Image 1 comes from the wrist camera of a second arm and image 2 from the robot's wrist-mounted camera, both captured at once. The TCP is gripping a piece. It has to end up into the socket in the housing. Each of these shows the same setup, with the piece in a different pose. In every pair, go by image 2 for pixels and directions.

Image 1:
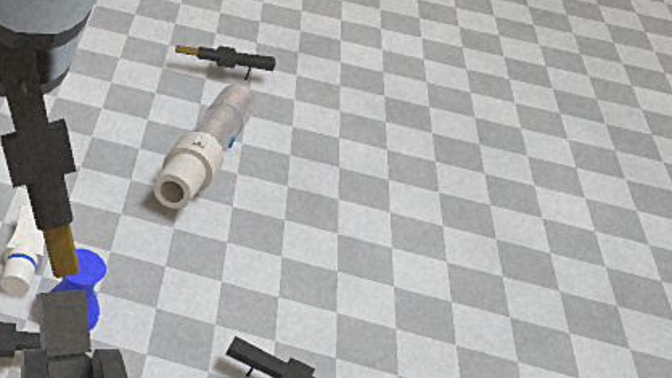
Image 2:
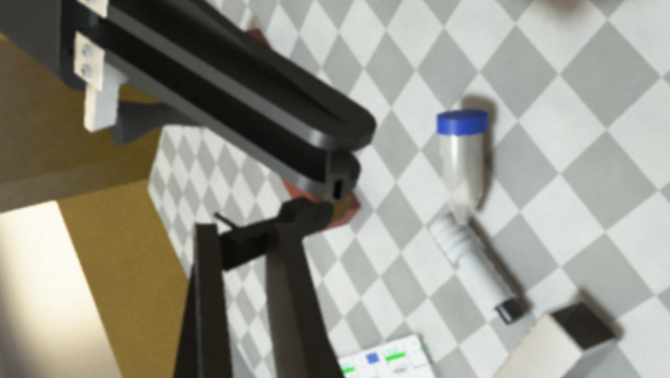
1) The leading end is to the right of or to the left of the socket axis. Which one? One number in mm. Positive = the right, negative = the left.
2.3
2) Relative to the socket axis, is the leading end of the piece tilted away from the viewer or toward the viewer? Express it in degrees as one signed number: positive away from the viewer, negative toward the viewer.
20
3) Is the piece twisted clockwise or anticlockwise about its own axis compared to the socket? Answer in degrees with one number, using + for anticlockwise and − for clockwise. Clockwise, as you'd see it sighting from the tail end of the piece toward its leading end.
-12
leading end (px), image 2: (346, 206)

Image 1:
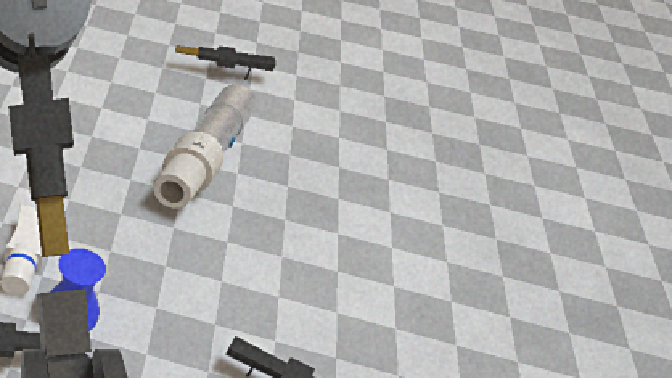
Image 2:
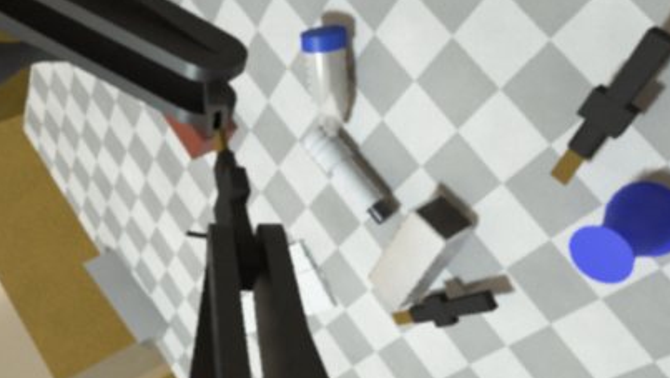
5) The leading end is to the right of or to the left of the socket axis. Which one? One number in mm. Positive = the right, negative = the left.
-0.1
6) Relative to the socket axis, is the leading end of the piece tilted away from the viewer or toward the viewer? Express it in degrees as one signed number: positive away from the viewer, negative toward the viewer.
0
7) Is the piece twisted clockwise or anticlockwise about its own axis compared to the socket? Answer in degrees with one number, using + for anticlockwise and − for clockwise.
-13
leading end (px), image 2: (218, 135)

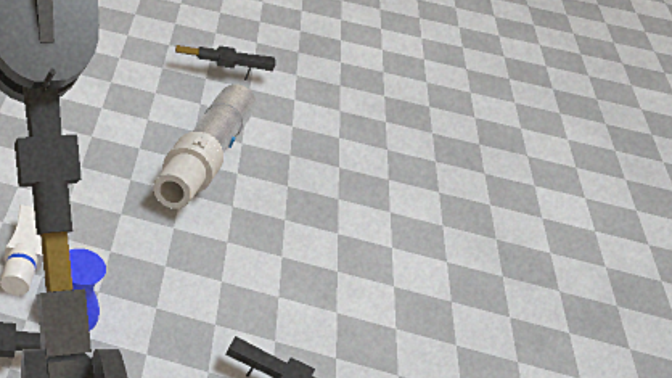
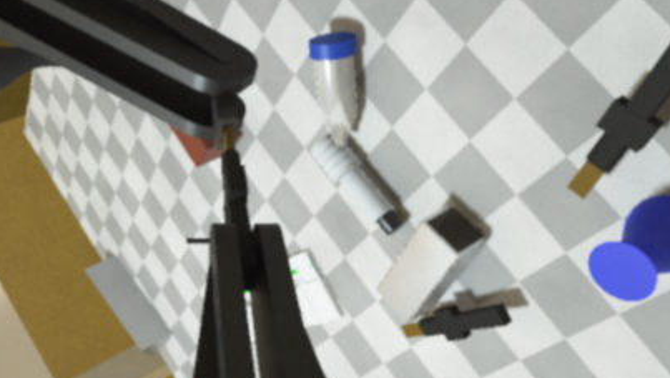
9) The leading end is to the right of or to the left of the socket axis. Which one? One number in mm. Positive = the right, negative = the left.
0.0
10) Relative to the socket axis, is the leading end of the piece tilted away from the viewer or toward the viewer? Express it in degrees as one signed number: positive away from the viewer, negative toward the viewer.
0
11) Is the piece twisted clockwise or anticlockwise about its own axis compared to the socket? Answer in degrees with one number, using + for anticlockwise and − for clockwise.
0
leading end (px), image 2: (226, 134)

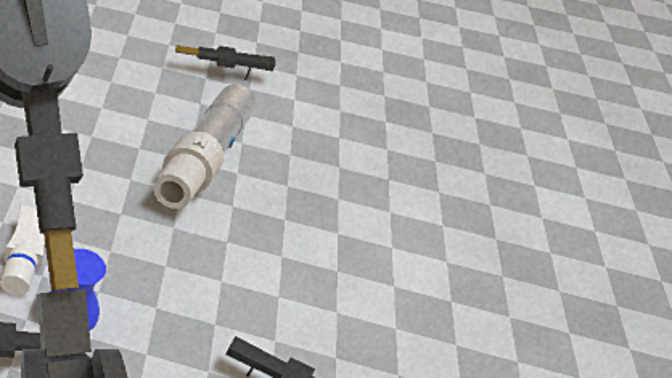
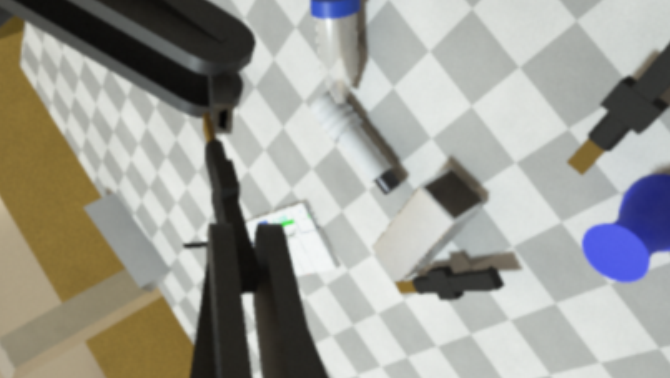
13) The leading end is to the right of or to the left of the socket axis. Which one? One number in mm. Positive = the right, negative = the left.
-4.6
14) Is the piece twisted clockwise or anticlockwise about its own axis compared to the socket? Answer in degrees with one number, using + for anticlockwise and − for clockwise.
0
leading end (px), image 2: (205, 120)

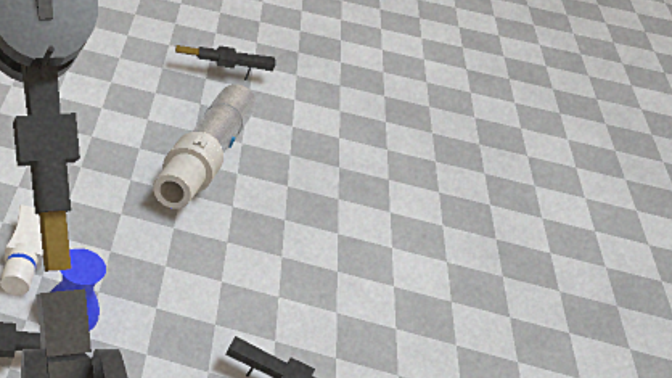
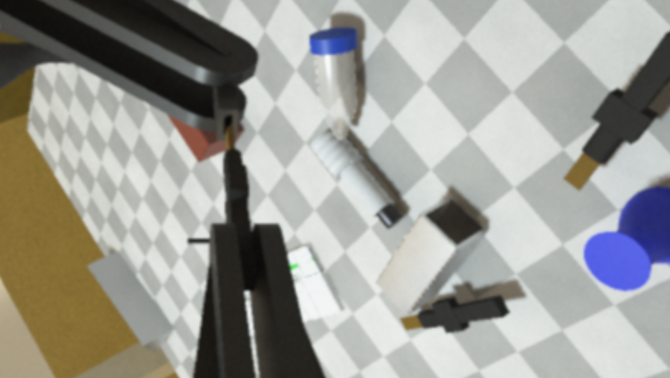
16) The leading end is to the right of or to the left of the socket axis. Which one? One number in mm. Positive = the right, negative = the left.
0.0
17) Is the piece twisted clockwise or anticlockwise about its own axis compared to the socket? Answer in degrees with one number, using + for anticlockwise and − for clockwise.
0
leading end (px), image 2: (229, 134)
